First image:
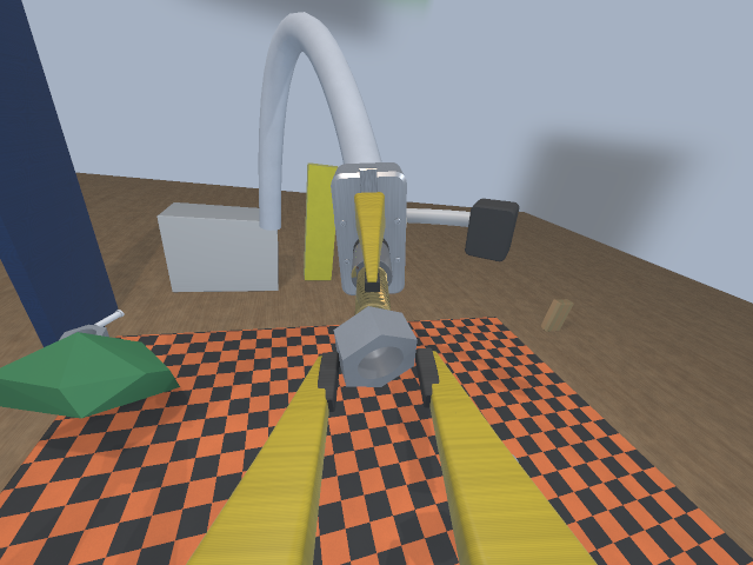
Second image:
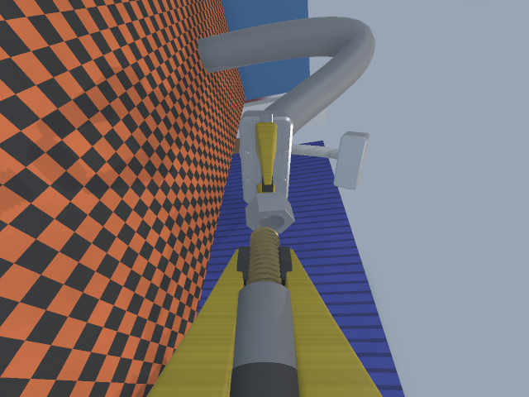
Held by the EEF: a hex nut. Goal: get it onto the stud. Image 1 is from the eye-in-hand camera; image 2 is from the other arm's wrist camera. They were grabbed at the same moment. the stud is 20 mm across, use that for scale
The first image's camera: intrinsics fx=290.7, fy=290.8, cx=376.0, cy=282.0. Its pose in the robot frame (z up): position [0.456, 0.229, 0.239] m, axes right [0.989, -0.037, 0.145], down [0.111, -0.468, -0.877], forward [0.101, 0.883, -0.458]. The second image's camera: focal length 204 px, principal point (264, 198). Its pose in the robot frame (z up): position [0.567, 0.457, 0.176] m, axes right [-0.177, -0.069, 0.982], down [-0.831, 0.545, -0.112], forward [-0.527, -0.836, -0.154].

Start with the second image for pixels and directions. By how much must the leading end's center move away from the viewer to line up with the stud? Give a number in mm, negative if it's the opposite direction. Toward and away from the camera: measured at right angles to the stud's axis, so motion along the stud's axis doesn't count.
-2
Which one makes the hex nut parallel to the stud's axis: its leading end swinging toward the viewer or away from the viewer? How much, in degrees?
toward, 17 degrees
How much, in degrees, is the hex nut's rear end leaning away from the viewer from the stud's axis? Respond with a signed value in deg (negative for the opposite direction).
-17
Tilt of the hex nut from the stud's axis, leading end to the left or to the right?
right
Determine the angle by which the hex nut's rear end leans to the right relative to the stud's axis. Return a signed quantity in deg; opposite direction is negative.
-7
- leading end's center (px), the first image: (369, 334)
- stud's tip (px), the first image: (373, 319)
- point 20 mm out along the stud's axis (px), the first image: (373, 346)
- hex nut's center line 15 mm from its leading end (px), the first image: (379, 359)
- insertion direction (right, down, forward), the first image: [-0.03, -0.53, 0.85]
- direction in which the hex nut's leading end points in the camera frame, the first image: [-0.32, -0.60, 0.74]
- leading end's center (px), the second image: (271, 223)
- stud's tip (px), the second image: (264, 237)
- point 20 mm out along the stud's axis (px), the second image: (264, 219)
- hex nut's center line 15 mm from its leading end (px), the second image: (268, 207)
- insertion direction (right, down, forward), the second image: [0.00, 0.54, -0.84]
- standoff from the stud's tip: 17 mm
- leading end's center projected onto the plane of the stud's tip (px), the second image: (271, 239)
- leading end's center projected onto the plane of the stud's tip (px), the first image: (368, 311)
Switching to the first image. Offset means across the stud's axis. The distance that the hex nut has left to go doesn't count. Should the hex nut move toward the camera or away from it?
away
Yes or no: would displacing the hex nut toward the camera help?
No
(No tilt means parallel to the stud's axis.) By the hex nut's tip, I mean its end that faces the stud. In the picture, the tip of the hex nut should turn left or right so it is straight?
right
